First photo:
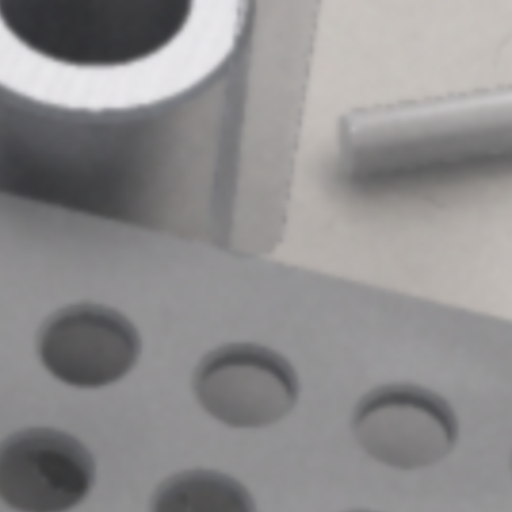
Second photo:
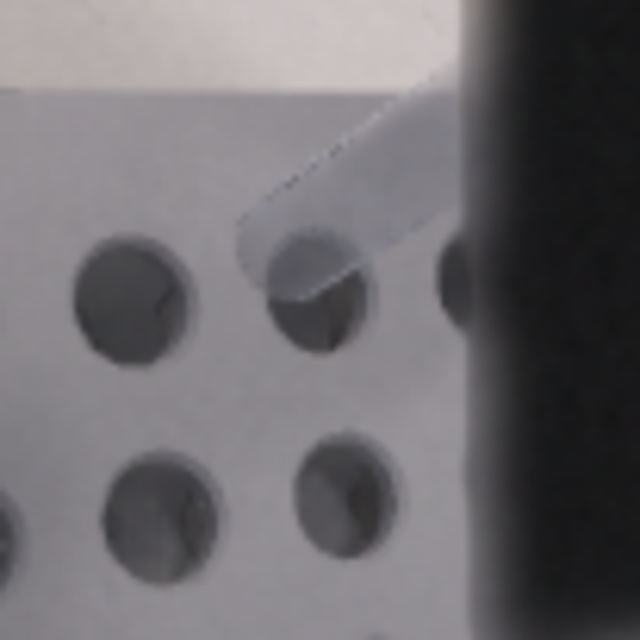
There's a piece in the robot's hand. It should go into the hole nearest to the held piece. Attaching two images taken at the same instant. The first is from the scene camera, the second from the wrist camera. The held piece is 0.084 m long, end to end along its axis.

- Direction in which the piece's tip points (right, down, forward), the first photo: [-0.08, 0.68, 0.72]
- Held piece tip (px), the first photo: (244, 234)
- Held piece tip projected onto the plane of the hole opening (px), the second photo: (118, 314)
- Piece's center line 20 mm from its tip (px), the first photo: (265, 96)
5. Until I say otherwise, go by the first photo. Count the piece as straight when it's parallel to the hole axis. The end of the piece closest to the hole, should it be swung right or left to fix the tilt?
It should be swung right.
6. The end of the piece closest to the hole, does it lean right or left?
It leans left.
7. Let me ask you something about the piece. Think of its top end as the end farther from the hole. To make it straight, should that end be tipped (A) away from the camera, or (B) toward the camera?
B
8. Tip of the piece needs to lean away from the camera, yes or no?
Yes
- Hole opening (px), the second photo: (136, 304)
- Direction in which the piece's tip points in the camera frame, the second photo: [-0.61, 0.30, 0.73]
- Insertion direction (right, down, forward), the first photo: [-0.04, 0.58, 0.81]
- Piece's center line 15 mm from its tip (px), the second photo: (378, 185)
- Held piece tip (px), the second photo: (279, 252)
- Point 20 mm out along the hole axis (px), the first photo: (257, 275)
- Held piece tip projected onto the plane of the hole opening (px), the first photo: (227, 386)
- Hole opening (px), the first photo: (245, 385)
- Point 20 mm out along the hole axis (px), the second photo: (251, 260)
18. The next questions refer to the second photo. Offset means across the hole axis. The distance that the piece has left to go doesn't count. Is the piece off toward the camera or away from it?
toward
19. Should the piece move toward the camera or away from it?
away
